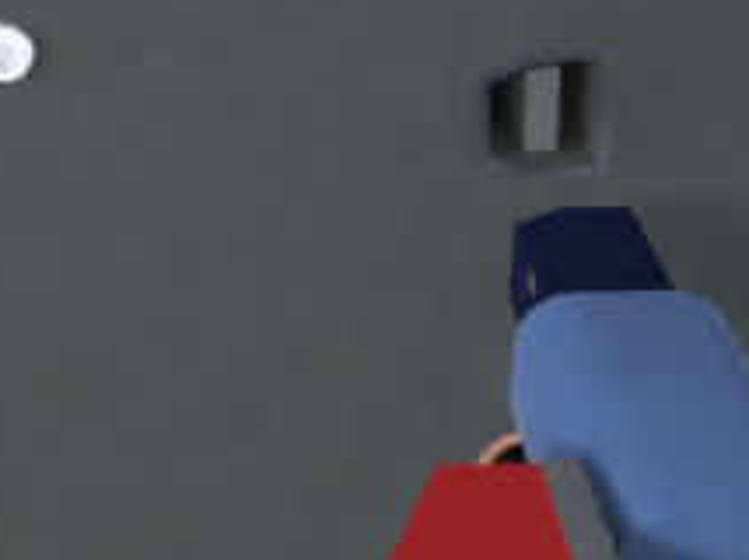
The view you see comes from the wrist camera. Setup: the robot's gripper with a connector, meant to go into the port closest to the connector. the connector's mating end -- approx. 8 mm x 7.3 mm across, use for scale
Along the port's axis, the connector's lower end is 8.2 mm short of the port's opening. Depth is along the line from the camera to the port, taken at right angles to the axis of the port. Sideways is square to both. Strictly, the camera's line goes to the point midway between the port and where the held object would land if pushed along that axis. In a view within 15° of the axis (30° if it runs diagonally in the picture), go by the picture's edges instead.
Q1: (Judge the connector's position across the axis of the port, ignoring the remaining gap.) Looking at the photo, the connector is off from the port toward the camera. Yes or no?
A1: No
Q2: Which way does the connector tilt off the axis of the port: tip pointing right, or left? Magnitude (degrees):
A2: left, 1°
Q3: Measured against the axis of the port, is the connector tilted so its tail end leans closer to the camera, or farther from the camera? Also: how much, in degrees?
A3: closer, 2°
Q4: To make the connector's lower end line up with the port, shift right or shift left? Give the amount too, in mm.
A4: right, 2.5 mm
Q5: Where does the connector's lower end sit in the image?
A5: [566, 258]
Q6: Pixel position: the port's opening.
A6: [544, 115]
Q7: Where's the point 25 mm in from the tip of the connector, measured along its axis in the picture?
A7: [677, 500]
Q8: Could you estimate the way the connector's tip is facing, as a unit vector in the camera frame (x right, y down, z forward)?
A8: [0.00, -0.42, 0.91]
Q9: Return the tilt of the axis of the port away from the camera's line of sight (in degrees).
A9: 32°
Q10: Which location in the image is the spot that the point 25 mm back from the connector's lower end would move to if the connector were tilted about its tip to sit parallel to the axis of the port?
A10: [675, 516]
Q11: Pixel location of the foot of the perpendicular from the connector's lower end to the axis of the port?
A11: [573, 177]
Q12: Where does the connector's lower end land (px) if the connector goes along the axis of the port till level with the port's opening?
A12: [539, 193]
